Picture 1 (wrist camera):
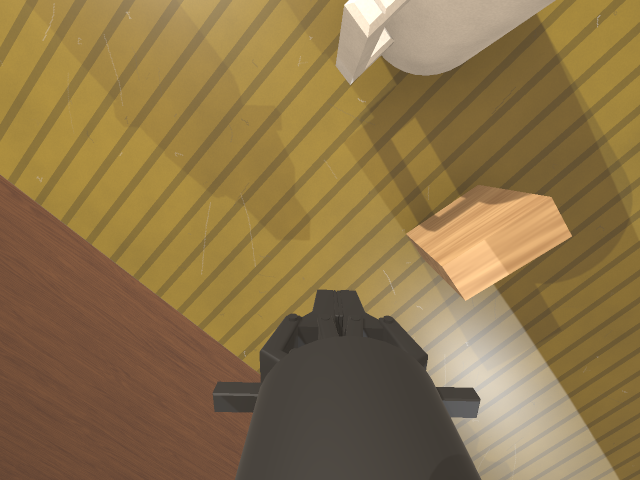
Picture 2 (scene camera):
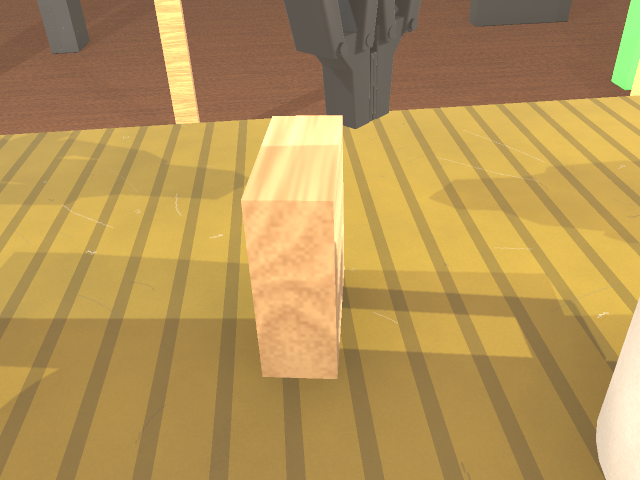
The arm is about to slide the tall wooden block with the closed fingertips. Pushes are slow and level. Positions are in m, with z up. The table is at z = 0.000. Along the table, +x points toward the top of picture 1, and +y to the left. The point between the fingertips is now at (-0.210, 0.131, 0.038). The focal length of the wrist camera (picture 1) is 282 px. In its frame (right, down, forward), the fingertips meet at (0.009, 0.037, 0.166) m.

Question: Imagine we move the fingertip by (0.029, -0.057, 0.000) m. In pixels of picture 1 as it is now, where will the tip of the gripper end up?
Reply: (439, 256)

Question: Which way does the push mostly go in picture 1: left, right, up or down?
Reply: right

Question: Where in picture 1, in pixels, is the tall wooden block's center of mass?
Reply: (472, 234)

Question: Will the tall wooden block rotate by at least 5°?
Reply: No.
